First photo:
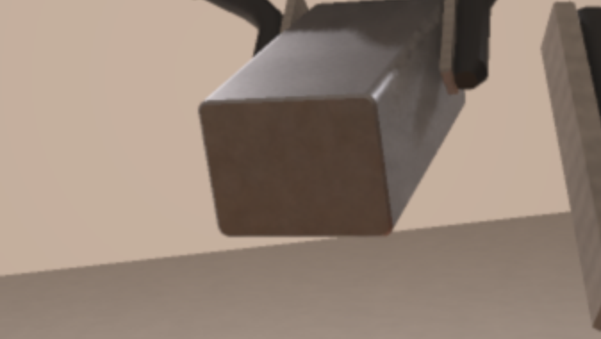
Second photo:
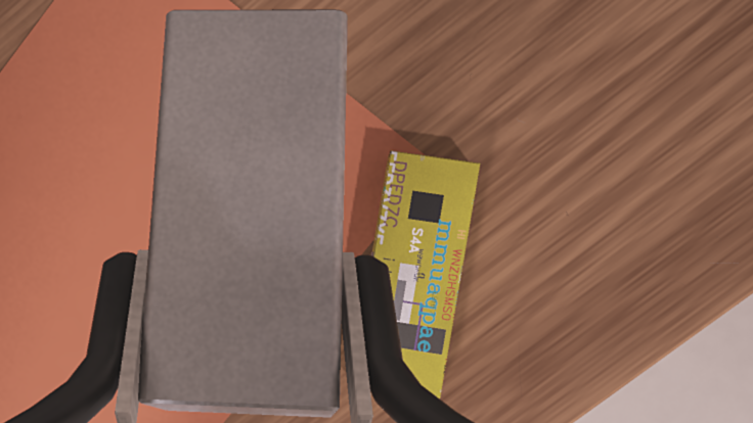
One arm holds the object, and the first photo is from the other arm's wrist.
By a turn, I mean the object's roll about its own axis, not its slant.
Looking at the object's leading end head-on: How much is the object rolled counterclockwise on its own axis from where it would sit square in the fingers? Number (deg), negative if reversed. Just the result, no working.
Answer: -5
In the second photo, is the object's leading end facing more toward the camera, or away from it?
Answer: Away
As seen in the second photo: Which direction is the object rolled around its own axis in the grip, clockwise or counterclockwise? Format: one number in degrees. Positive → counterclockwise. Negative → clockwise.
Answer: 5
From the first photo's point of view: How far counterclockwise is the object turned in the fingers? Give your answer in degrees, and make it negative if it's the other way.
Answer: -5
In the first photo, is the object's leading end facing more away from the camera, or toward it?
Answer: Toward
